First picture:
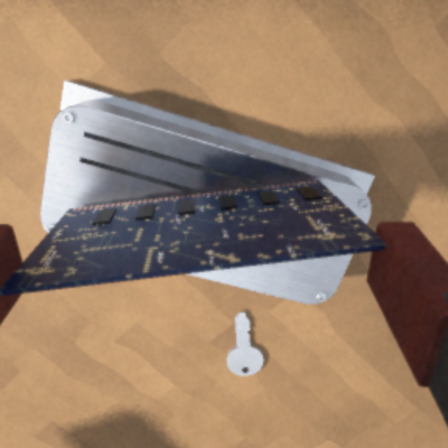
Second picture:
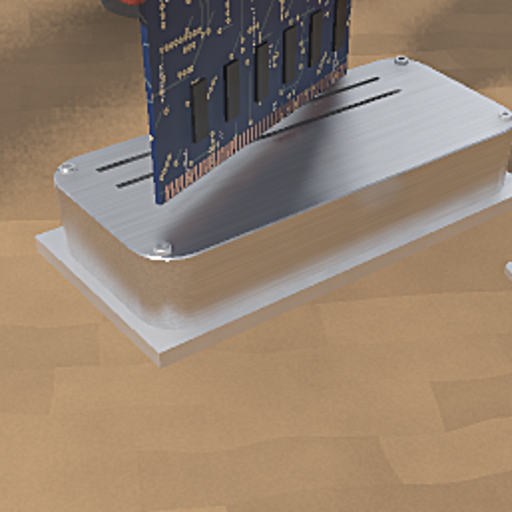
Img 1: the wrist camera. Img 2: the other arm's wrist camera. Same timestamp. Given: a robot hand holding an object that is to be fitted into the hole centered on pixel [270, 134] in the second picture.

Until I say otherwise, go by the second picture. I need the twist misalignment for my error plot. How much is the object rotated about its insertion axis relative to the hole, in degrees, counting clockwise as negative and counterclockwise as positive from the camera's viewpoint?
22°
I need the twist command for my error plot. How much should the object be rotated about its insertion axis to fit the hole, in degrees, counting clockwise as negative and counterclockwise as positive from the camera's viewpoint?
-22°
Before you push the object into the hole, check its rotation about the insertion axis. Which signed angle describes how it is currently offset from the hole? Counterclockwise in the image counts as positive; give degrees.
+22°
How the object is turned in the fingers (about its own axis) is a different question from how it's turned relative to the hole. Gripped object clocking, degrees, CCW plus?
+5°
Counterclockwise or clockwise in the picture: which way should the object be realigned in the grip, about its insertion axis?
clockwise
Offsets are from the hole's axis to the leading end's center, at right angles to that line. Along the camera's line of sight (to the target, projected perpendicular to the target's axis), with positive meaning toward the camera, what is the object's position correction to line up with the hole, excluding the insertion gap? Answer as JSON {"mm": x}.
{"mm": -2.9}
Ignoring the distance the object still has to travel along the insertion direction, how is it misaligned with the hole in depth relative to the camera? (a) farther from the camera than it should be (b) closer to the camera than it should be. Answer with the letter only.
b
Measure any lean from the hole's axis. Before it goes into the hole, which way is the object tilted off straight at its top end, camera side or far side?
Far side
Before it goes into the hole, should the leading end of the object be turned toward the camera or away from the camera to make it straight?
away
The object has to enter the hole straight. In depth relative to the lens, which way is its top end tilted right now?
Away from the lens
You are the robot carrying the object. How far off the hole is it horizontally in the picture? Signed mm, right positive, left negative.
-2.2 mm
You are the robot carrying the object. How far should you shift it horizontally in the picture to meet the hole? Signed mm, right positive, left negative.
+2.2 mm
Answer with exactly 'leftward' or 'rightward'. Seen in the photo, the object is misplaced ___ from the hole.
leftward
